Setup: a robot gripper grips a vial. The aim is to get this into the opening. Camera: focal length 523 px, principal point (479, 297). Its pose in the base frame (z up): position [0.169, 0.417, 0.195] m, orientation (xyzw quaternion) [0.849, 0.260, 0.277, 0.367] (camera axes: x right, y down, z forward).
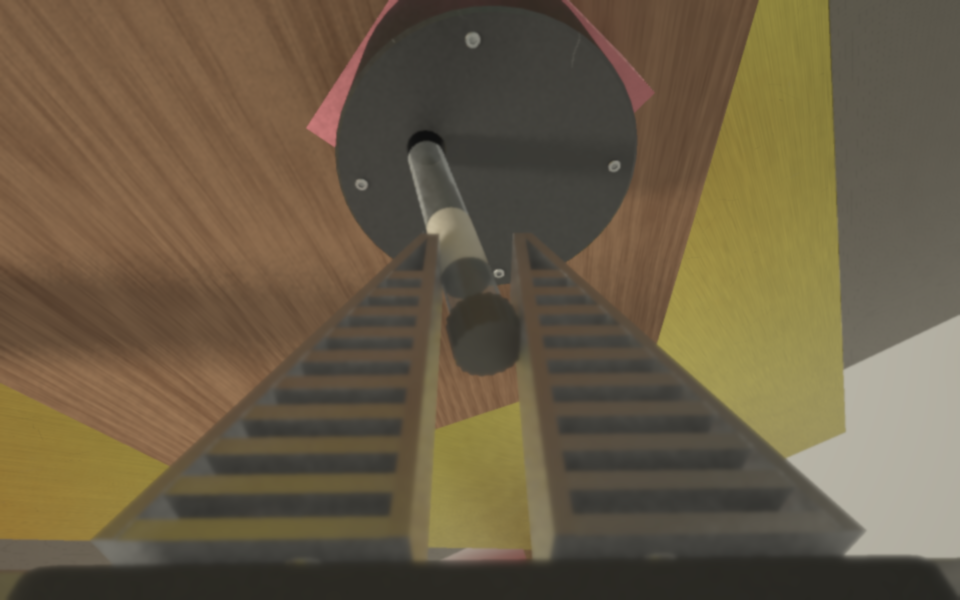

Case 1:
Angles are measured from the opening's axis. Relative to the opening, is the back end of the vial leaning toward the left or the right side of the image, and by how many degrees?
Toward the right side, 9 degrees
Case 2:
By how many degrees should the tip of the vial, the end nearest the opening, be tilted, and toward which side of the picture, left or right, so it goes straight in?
9° to the right
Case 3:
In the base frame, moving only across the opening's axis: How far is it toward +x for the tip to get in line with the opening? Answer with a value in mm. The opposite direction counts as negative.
0.4
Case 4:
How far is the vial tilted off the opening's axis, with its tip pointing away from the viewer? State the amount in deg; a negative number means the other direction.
4
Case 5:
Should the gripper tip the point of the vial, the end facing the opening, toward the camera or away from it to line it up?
Toward the camera
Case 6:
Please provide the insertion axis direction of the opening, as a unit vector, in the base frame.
[0.30, 0.00, -0.95]
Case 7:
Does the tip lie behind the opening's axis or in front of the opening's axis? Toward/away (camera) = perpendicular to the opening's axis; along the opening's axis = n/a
in front
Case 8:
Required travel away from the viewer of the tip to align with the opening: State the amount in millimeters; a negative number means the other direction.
0.7
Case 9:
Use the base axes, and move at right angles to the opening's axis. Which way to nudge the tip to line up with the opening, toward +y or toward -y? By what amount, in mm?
0.6 mm -y
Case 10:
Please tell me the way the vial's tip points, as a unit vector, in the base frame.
[0.21, -0.14, -0.97]
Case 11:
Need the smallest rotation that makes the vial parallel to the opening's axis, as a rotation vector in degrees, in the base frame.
[8, -5, 2]
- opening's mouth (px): (426, 148)
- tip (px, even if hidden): (425, 157)
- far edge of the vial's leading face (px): (425, 172)
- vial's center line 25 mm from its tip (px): (438, 195)
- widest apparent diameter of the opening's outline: 38 px
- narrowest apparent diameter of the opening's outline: 35 px
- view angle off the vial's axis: 24 degrees
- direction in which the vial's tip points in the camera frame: [-0.21, -0.61, 0.76]
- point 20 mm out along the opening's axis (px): (424, 179)
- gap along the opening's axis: 7.5 mm
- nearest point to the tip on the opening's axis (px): (425, 159)
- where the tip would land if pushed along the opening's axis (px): (426, 146)
